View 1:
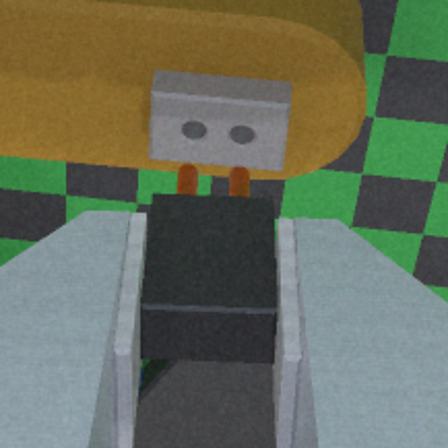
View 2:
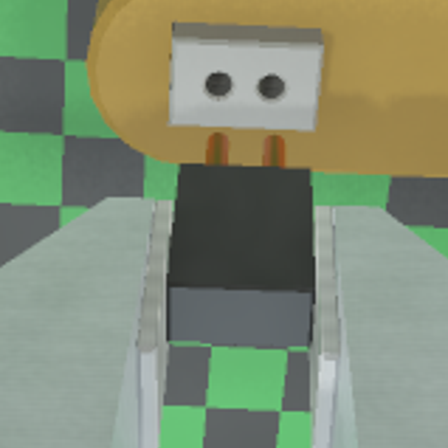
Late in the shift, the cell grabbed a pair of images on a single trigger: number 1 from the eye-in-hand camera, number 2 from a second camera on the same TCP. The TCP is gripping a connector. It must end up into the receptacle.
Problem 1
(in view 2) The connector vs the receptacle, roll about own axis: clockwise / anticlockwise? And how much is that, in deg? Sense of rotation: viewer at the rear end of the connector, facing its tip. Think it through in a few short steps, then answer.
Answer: Across its tip, its midline runs from (207, 141) to (284, 143)
Matched to the receptacle, that would run from (207, 139) to (284, 145)
So it's rolled about 2° anticlockwise
Answer: Anticlockwise, 2°
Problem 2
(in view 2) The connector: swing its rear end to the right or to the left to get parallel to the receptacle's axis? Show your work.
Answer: Tip at (246, 142)
20 mm back along its center line: (240, 295)
If it were straight, that would be at (254, 272)
The difference has a component of 14.8 px to the left
At about 13.05 px/mm, that's 14.8 / 13.05 = 1.1 mm
Its rear end leans asin(1.1 / 20) = 3° that way, so its tip points to the right
Answer: Right
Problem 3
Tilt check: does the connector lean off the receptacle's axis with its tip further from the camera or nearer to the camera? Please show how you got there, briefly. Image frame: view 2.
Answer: If it were straight, the connector would be seen about 30° from end-on
It's seen about 36° from end-on
Its rear end leans 36 - 30 = 6° further from the camera, so its tip points nearer to the camera
Answer: Nearer
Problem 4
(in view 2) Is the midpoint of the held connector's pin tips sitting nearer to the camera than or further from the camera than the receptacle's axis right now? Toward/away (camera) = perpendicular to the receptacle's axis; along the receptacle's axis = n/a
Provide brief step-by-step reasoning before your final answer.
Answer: View 2: tip at (246, 142), receptacle at (245, 87)
View 1: tip at (213, 173), receptacle at (217, 134)
Let g be the gap along the axis, d the offset away from view 2's camera, and s the offset to the right in view 2
s ≈ -0.2 mm
In view 2 it looks 5.0 mm out along the axis: 0.46 g + 0.89 d = 5.0
In view 1 it looks 3.8 mm out along the axis: 0.65 g - 0.75 d + 0.1 s = 3.8
Solving: g = 7.7 mm, d = 1.6 mm
Answer: Further
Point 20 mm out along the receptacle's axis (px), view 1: (202, 277)
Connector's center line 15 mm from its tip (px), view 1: (210, 275)
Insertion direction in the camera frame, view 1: [0.08, -0.58, 0.81]
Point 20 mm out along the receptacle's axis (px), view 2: (252, 198)
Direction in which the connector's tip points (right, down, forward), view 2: [0.03, -0.49, 0.87]
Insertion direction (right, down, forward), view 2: [-0.02, -0.39, 0.92]
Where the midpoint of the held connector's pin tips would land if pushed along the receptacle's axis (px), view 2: (243, 102)
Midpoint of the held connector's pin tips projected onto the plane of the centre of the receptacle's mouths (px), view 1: (219, 122)
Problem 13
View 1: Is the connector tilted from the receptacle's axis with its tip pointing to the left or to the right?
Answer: Left
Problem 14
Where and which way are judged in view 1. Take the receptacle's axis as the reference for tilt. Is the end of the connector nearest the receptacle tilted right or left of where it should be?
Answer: left
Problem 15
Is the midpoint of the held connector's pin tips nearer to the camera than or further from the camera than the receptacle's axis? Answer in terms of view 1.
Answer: Nearer
